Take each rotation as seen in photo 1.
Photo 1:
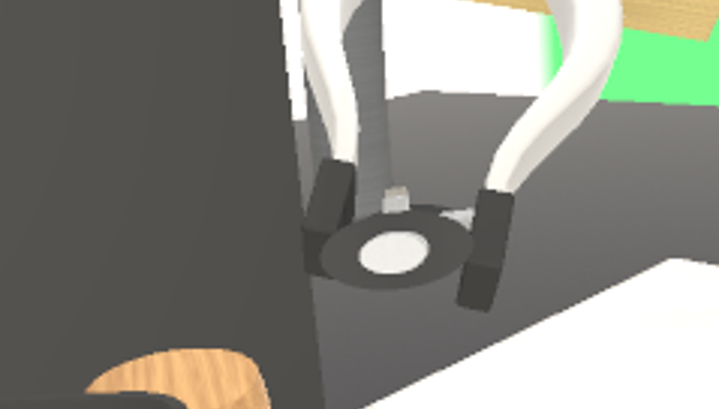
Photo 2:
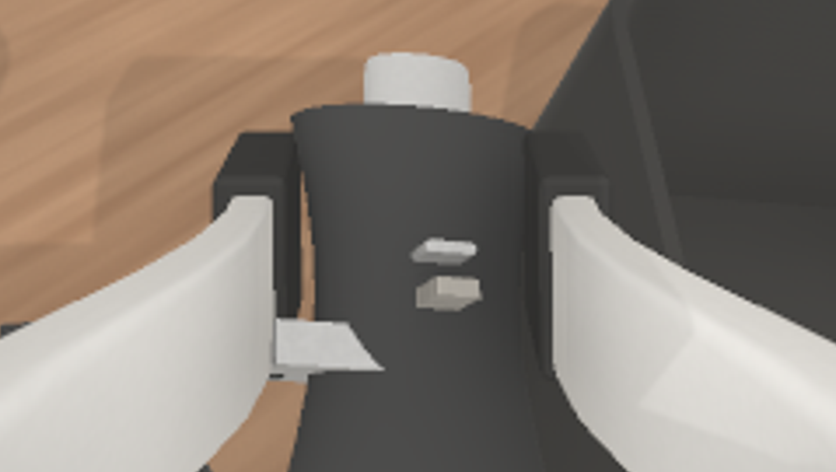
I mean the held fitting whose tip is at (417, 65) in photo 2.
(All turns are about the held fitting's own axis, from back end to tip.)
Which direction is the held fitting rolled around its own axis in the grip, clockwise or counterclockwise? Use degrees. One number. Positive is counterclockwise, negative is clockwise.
19
